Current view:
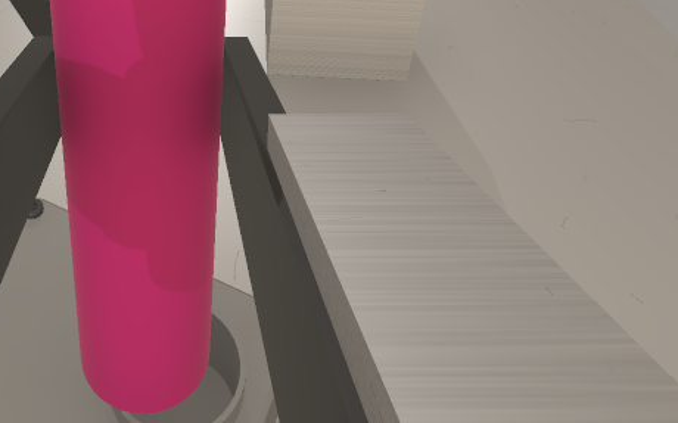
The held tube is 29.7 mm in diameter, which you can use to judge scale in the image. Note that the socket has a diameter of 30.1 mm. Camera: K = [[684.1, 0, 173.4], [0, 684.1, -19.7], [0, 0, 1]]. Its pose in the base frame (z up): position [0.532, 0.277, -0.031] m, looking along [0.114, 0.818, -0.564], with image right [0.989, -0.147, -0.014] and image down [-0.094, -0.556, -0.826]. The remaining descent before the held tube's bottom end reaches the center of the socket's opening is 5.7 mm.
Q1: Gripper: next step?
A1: Tilt the held tube's tail end 7 deg closer to the camera, pivoting on its leading end. Shift the held tube 7.1 mm right and 1.0 mm closer to the camera. Then push it straight in.
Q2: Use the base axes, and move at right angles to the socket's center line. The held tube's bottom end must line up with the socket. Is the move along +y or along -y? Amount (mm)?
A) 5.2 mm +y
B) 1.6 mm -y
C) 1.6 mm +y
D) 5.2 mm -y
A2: B
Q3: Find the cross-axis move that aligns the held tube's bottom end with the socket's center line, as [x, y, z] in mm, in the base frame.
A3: [7.0, -1.6, 0.0]
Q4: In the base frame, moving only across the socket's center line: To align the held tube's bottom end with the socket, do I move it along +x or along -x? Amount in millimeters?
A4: 7.0 mm +x
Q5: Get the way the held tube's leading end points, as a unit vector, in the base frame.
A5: [-0.04, -0.12, -0.99]
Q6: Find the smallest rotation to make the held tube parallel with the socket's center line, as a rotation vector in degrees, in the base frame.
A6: [7, -2, 0]
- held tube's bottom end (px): [145, 348]
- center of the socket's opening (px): [176, 363]
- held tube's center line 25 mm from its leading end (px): [143, 273]
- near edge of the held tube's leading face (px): [147, 413]
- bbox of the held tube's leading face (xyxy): [80, 293, 209, 413]
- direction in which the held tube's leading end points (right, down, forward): [-0.01, 0.89, 0.46]
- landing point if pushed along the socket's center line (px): [146, 361]
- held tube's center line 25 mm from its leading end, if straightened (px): [140, 286]
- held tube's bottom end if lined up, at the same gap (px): [176, 350]
